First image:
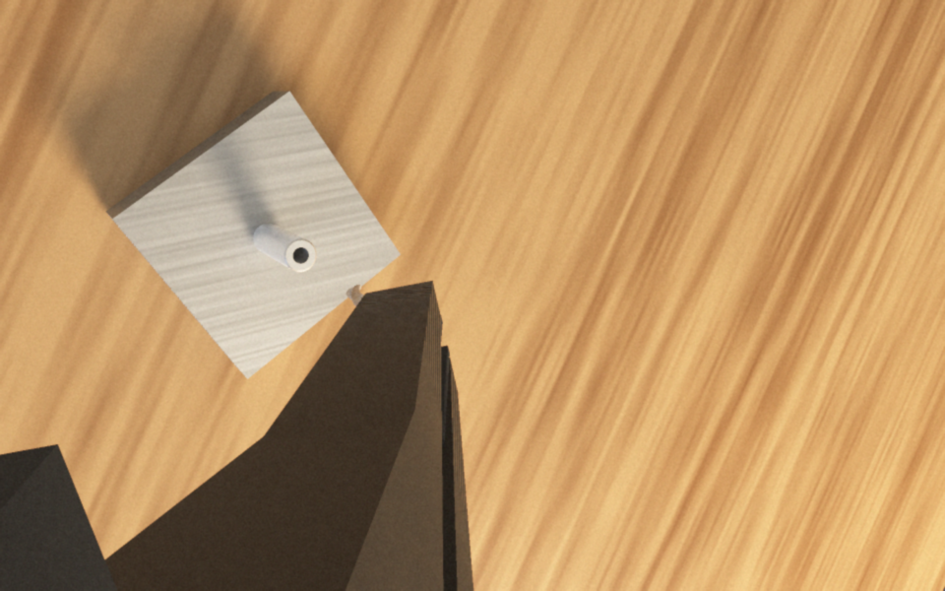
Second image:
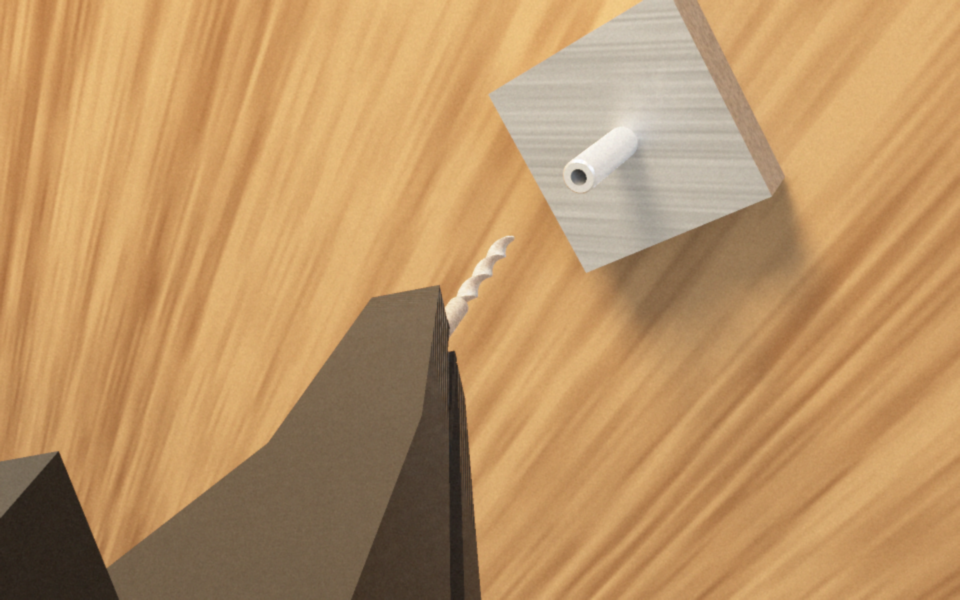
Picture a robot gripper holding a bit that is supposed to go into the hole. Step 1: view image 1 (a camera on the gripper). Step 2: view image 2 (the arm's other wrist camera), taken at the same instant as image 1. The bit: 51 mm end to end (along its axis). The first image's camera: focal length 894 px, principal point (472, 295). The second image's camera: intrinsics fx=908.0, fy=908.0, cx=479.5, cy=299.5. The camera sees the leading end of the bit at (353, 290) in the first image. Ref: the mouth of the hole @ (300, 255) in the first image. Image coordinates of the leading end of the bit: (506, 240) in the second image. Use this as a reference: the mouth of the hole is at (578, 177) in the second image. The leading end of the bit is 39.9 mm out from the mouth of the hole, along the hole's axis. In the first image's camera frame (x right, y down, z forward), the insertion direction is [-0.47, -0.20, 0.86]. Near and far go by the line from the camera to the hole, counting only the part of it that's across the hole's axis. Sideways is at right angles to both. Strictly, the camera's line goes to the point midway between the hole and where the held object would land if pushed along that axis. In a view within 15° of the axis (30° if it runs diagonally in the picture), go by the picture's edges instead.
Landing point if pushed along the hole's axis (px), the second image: (585, 176)
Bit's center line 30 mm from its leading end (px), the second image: (455, 310)
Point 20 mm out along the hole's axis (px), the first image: (328, 270)
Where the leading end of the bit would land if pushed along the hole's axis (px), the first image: (294, 257)
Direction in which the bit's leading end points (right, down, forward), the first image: [-0.30, -0.21, 0.93]
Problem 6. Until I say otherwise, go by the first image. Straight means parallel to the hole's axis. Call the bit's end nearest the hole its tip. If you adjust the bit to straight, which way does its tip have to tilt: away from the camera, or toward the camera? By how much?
Toward the camera, 9 degrees
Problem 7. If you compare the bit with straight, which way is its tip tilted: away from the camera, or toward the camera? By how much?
Away from the camera, 9 degrees
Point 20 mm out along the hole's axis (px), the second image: (542, 206)
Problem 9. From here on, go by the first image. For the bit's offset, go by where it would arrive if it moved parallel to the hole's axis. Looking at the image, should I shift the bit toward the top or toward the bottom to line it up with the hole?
Shift it toward the top of the image.
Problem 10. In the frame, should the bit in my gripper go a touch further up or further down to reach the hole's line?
up
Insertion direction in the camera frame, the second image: [0.47, -0.41, 0.79]
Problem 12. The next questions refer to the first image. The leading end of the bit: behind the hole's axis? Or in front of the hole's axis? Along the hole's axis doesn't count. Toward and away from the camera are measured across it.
In front
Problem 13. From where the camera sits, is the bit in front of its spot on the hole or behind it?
in front
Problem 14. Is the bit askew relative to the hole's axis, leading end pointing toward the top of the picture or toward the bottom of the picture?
Up
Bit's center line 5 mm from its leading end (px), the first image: (358, 295)
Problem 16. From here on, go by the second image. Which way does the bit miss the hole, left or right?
right
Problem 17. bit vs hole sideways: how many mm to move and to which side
2 mm, left
